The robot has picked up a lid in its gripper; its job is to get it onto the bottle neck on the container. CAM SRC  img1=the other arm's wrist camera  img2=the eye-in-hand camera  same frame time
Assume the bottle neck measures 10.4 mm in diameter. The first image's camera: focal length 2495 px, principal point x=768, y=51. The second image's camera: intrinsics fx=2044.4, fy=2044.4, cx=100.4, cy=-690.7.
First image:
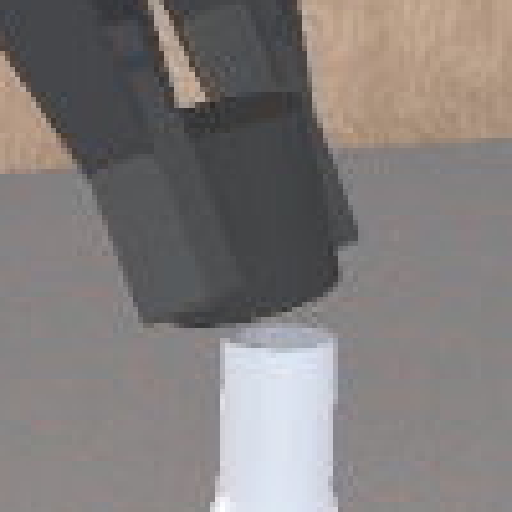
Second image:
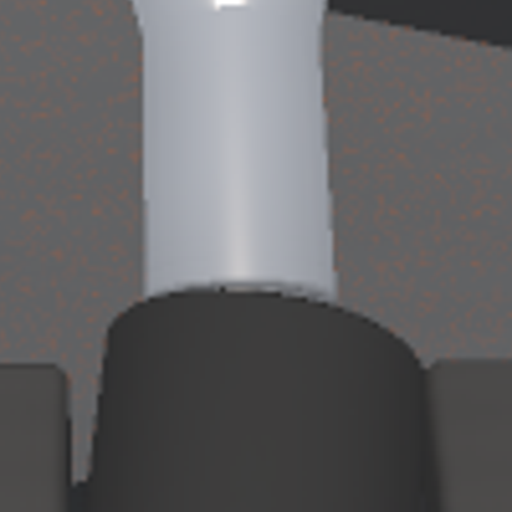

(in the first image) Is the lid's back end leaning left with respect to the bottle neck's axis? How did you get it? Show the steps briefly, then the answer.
Leading end at x=252, y=297
10 mm back along its center line: x=230, y=195
If it were straight, that would be at x=256, y=192
The difference has a component of 25.6 px left
At about 11.02 px/mm, that's 25.6 / 11.02 = 2.3 mm
Its back end leans asin(2.3 / 10) = 13° that way, so its leading end points right
So: yes
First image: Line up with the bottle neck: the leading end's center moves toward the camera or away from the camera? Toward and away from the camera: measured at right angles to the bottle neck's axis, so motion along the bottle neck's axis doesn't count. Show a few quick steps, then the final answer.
The first image: leading end at x=252, y=297, bottle neck at x=280, y=336
The second image: leading end at x=264, y=354, bottle neck at x=240, y=302
Let g be the gap along the axis, d the offset away from the first image's camera, and s the offset to the right in the first image
s ≈ -2.6 mm
In the first image it looks 3.6 mm out along the axis: 0.97 g + 0.24 d = 3.6
In the second image it looks 1.1 mm across the axis (right is positive): 0.92 d + 0.39 s = 1.1
Solving: g = 3.1 mm, d = 2.3 mm
So: toward
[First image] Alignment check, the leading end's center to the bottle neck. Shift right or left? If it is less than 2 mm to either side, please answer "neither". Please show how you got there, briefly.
Leading end at x=252, y=297, bottle neck at x=280, y=336
Gap along the axis ≈ 3.1 mm
Pushed straight on, it lands at x=251, y=330
Its miss has a component of 28.3 px left
Scale that way ≈ 10.94 px/mm
Offset = 28.3 / 10.94 = 2.6 mm
So: right
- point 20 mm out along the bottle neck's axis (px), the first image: x=287, y=123
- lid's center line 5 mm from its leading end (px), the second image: x=256, y=457
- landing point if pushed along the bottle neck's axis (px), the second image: x=261, y=290
